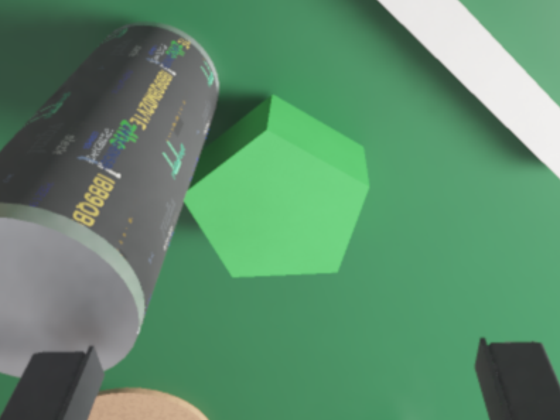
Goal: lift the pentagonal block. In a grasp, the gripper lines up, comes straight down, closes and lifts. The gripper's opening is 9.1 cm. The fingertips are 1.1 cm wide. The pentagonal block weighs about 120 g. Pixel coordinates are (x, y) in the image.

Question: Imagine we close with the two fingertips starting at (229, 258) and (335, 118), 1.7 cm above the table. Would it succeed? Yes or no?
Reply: Yes
